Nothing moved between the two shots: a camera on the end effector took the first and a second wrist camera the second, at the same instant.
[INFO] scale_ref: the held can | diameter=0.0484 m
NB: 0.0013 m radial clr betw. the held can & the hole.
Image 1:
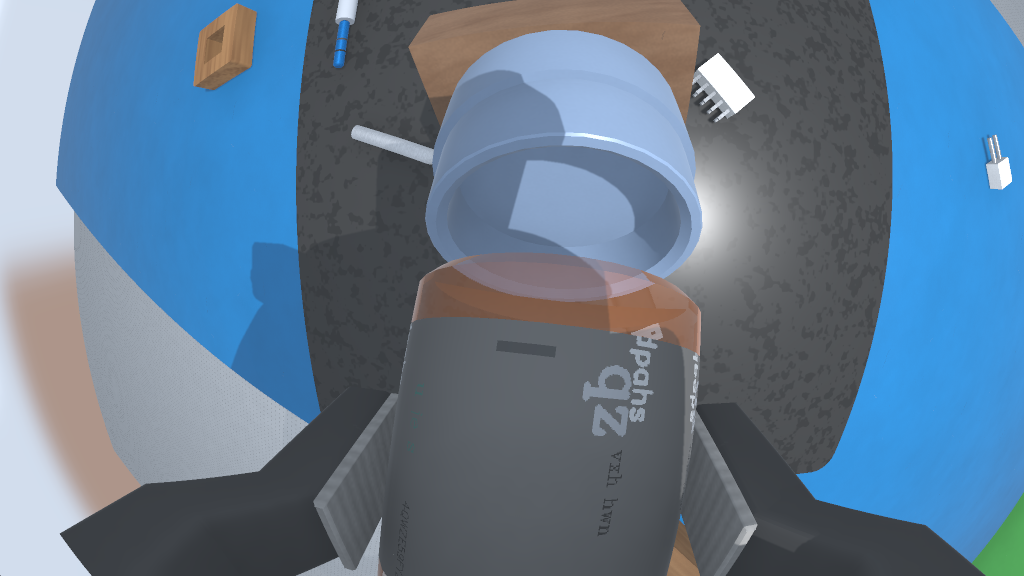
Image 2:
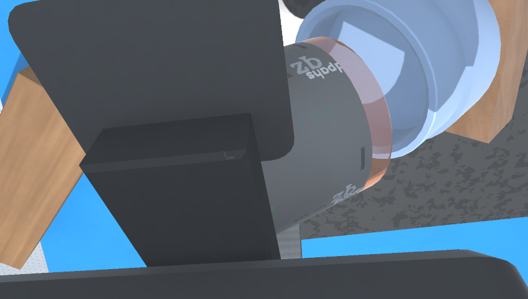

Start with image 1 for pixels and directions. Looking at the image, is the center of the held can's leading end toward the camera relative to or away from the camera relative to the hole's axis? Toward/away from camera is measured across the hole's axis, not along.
Toward

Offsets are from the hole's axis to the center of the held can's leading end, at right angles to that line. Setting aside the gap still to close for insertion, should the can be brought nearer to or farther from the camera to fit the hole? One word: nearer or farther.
farther

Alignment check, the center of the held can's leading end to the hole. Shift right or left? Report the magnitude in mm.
0 mm

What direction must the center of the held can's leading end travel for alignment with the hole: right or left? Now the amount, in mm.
0 mm

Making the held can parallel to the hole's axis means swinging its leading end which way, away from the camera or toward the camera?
Away
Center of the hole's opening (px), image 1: [563, 242]
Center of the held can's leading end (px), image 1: [559, 301]
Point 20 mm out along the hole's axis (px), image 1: [561, 330]
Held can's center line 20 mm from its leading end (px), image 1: [545, 416]
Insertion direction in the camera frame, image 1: [0.09, -0.89, 0.45]
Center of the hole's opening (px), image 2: [352, 86]
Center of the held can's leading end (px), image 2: [337, 114]
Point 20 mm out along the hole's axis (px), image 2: [313, 111]
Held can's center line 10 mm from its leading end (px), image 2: [311, 124]
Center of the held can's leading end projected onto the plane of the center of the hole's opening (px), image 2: [371, 90]
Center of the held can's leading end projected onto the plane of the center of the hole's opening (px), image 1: [561, 221]
